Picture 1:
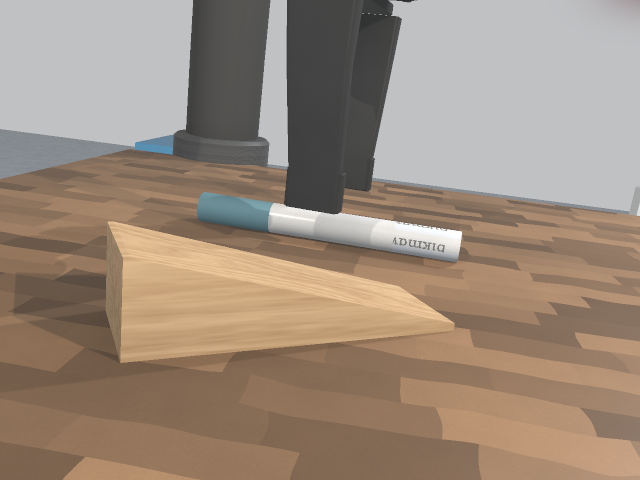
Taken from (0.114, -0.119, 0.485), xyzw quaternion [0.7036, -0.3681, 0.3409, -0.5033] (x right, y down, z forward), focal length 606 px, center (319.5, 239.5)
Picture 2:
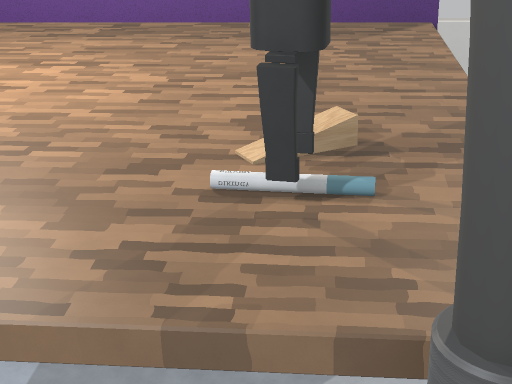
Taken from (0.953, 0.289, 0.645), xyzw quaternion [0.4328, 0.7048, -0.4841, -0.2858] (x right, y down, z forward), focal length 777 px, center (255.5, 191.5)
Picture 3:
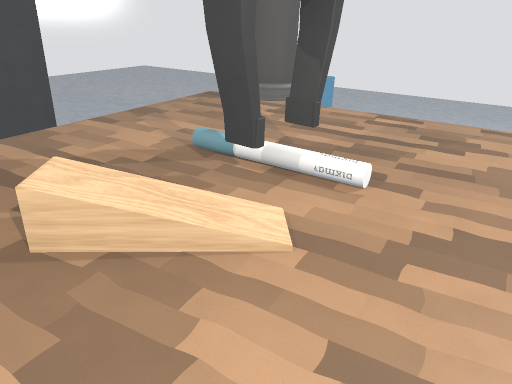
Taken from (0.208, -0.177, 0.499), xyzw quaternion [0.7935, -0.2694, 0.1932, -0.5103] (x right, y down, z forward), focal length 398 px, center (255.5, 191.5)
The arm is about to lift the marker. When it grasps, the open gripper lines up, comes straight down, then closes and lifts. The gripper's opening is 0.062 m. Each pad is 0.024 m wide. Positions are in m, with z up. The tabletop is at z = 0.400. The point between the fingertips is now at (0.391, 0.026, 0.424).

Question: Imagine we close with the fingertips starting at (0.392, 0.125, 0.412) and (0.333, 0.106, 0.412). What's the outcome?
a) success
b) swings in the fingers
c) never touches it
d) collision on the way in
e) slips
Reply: c
